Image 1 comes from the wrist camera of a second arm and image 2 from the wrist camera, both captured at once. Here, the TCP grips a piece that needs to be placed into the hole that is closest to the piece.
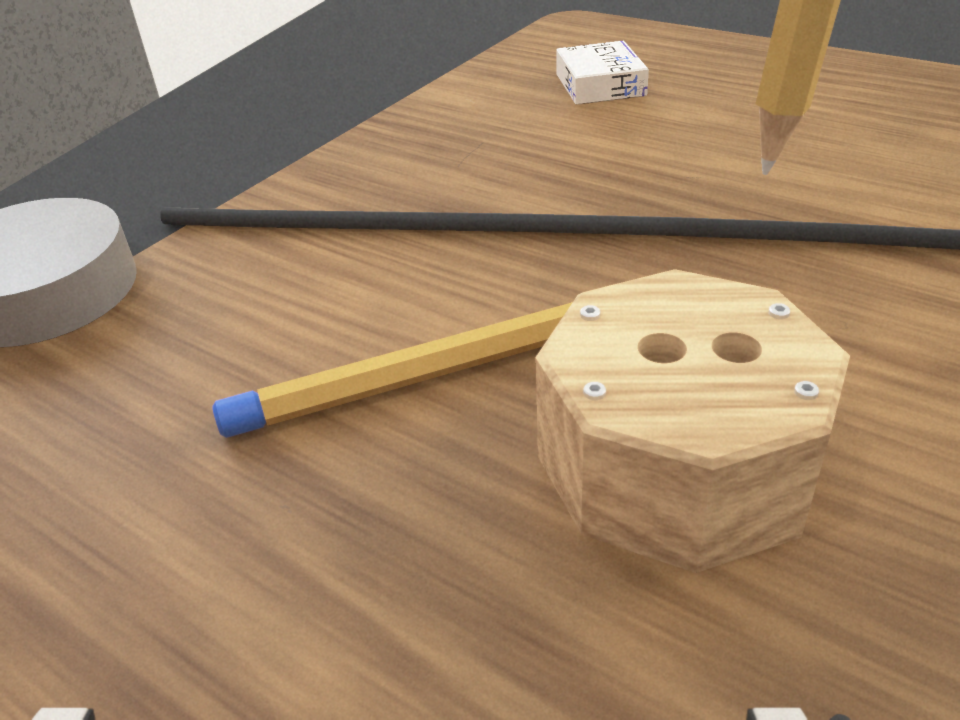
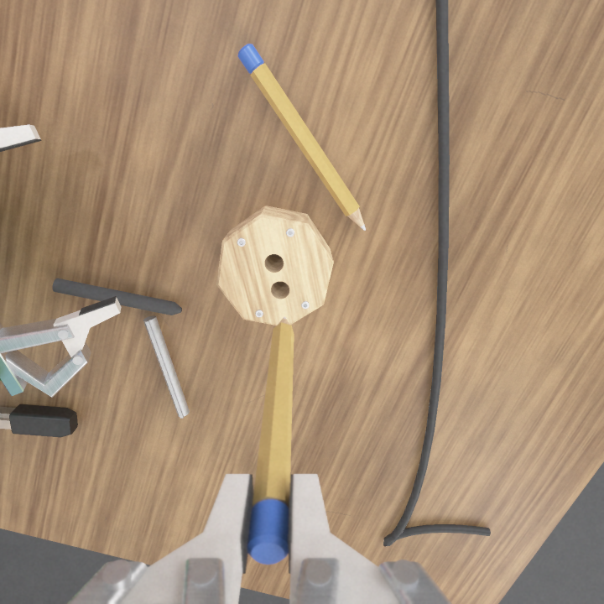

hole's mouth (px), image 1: (736, 347)
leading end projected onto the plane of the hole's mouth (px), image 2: (287, 290)
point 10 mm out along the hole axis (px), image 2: (279, 296)
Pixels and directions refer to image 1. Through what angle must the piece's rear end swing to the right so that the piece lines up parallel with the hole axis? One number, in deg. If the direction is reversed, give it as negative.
-5
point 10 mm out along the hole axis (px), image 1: (743, 305)
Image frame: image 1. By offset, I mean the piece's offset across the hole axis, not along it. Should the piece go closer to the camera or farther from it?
Closer
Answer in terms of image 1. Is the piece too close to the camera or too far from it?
Too far
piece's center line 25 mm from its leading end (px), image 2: (282, 348)
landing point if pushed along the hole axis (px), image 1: (737, 336)
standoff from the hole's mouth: 35.5 mm
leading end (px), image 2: (284, 317)
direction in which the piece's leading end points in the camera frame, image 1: [-0.02, 0.76, 0.65]
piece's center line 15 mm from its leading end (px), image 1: (787, 89)
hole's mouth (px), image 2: (280, 290)
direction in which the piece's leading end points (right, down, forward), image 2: [0.00, -0.42, 0.91]
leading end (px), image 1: (765, 173)
